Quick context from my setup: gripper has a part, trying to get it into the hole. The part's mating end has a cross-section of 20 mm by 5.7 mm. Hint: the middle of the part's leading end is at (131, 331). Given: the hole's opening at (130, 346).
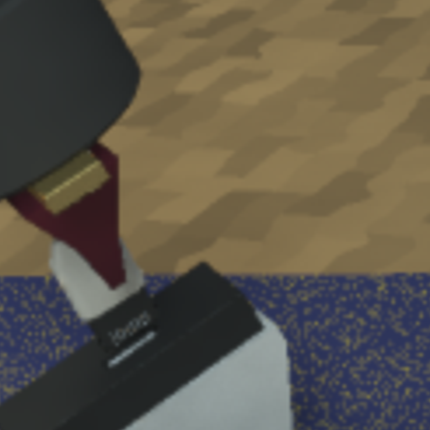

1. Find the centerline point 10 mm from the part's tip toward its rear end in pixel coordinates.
(115, 304)

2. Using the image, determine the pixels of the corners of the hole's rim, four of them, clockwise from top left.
(99, 362), (155, 323), (162, 330), (106, 369)

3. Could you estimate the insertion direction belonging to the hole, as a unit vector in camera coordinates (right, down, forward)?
[0.50, 0.83, 0.26]

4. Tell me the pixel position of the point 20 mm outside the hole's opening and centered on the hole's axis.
(98, 294)

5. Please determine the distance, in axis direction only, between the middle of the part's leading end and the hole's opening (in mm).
2.5

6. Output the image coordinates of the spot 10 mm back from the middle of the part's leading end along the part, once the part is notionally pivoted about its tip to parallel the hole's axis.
(115, 305)

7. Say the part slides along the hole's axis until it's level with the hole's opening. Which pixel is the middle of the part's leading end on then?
(135, 338)

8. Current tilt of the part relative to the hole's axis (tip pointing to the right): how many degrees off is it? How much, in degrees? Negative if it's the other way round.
-2

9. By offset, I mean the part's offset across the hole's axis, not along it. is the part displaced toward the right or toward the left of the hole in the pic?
toward the right

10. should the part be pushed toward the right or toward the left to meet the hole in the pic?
toward the left

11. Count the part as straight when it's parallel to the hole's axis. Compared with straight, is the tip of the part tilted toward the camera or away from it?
The tip is tilted 6° toward the camera.

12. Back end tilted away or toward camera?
away
